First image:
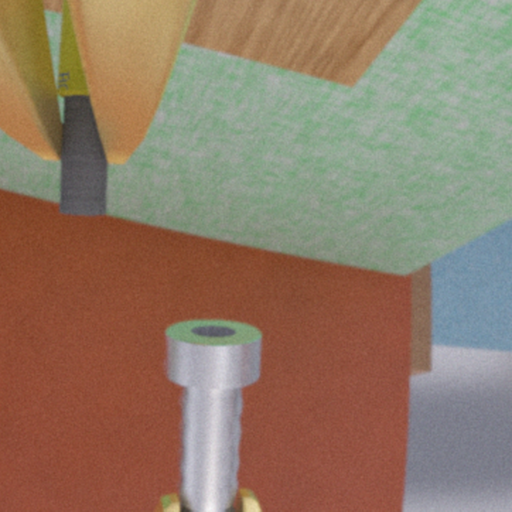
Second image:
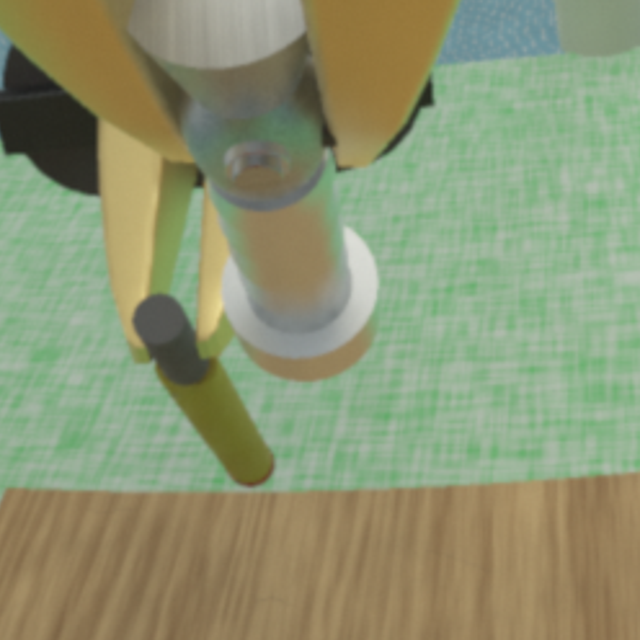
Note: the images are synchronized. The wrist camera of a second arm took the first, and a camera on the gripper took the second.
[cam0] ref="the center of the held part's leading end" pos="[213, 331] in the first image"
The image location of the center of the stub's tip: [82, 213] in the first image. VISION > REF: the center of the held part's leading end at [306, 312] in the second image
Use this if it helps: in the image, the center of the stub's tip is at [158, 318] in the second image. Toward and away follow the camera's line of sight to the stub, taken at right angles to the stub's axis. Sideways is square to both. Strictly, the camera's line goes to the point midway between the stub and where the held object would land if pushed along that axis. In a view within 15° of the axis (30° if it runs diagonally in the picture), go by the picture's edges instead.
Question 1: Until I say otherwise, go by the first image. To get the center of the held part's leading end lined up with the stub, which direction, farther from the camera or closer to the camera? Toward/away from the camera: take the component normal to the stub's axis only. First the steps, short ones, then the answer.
The first image: leading end at [213, 331], stub at [82, 213]
The second image: leading end at [306, 312], stub at [158, 318]
Let g be the gap along the axis, d the offset away from the first image's camera, and s the offset to the right in the first image
s ≈ 25.0 mm
In the first image it looks 23.1 mm out along the axis: 1.0 g - 0.09 d + 0.01 s = 23.1
In the second image it looks -9.1 mm out along the axis: 0.43 g - 0.78 d - 0.45 s = -9.1
Solving: g = 23.8 mm, d = 10.4 mm
So: closer
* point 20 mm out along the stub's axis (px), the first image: [81, 322]
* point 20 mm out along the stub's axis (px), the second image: [125, 264]
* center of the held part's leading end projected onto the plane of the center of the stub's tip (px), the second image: [323, 371]
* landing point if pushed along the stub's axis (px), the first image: [218, 213]
